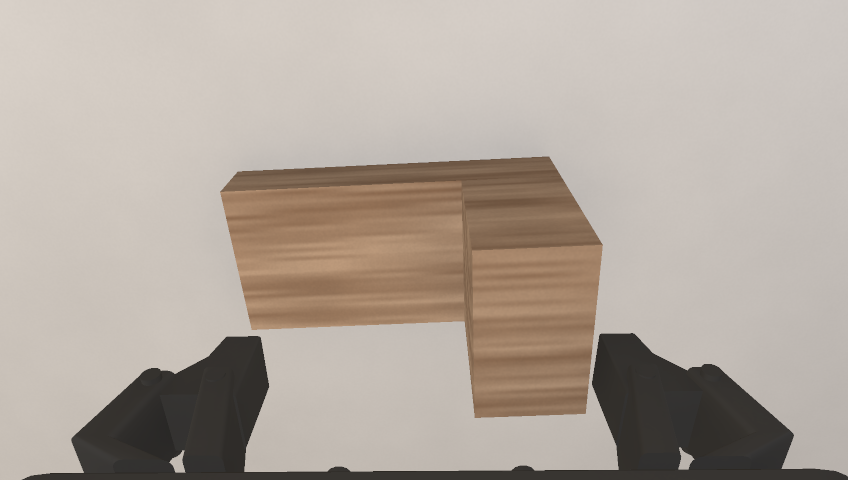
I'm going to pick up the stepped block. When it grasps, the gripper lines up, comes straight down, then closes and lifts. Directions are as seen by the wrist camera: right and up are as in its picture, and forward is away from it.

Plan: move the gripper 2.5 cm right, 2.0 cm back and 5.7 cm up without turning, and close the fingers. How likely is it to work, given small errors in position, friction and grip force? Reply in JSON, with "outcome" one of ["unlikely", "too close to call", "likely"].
{"outcome": "unlikely"}

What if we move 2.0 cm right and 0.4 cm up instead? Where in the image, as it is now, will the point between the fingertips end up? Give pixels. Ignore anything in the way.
(504, 344)

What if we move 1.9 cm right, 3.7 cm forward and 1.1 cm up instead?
(486, 306)

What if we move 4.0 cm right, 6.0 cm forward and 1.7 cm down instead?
(534, 372)

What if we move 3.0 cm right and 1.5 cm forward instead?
(531, 350)

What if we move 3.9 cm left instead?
(286, 361)

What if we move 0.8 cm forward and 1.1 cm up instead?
(429, 315)

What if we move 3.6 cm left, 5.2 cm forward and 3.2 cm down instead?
(328, 418)
